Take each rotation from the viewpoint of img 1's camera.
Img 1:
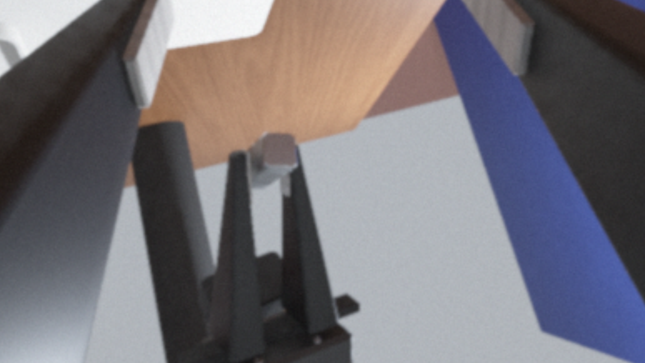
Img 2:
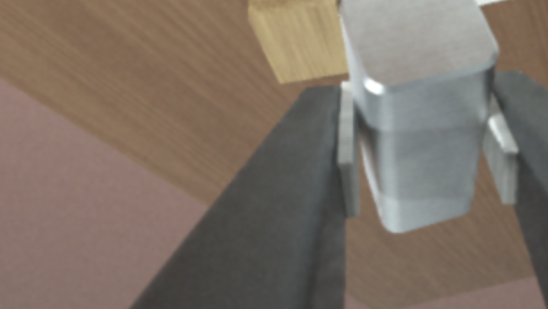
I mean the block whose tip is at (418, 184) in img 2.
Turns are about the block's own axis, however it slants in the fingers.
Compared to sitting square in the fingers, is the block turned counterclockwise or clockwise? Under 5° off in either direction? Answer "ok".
Clockwise

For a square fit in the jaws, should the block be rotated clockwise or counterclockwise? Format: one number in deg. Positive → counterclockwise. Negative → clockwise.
12
